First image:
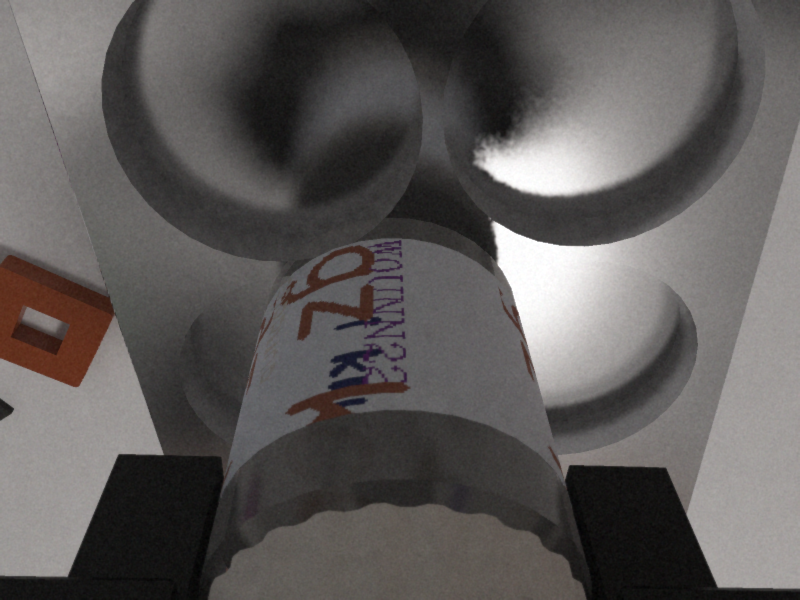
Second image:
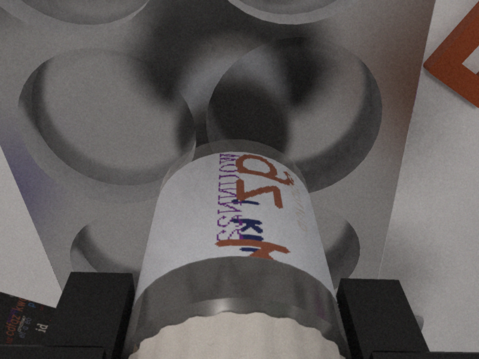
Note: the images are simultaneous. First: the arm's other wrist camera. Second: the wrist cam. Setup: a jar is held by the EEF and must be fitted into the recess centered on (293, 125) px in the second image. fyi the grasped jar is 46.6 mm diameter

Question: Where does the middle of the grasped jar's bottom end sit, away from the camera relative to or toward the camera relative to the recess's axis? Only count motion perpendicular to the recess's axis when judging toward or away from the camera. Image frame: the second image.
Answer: away

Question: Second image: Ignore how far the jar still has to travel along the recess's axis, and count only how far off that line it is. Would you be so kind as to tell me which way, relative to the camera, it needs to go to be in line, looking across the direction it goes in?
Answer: Toward the camera

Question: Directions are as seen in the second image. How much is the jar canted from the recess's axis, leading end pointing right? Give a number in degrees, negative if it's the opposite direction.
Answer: 0

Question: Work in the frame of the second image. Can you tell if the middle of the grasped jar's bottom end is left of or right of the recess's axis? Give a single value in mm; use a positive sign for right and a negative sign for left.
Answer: -21

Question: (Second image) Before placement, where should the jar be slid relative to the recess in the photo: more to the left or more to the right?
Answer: It should be slid more to the right.

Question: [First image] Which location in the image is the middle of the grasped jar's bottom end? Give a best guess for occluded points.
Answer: [391, 323]

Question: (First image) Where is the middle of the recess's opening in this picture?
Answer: [305, 380]

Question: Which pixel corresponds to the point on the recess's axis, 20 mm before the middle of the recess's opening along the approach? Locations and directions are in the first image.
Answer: [296, 449]

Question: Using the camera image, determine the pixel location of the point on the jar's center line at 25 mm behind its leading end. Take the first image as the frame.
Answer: [393, 416]

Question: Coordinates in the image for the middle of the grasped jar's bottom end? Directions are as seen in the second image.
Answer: [234, 200]

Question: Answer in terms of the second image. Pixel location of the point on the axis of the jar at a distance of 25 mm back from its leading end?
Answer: [234, 257]

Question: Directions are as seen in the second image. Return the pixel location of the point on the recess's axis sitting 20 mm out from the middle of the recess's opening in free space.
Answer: [303, 160]

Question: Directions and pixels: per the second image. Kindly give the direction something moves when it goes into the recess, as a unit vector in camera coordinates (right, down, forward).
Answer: [-0.02, -0.57, 0.82]

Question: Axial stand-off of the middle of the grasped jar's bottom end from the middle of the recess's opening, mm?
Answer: 9 mm

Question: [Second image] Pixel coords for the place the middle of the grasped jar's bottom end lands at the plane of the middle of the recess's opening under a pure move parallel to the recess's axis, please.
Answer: [233, 184]

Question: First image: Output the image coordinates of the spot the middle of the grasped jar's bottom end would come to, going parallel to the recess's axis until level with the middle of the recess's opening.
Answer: [391, 296]

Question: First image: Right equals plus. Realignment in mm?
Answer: -16 mm
